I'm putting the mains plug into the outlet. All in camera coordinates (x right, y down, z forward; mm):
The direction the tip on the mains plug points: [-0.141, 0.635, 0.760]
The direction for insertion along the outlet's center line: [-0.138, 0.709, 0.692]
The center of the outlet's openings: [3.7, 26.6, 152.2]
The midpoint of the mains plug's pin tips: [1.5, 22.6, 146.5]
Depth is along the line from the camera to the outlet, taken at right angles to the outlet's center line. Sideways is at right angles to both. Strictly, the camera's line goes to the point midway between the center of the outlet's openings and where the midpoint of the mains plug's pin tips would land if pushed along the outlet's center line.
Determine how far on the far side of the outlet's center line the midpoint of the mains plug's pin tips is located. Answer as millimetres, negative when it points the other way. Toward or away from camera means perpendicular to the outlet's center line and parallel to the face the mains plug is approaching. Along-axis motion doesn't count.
-2
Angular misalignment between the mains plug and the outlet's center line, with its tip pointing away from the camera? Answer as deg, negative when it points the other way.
6
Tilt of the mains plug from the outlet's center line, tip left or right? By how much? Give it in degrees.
left, 1°
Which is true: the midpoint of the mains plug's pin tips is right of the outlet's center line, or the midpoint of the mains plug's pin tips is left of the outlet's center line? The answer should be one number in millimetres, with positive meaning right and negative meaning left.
-3
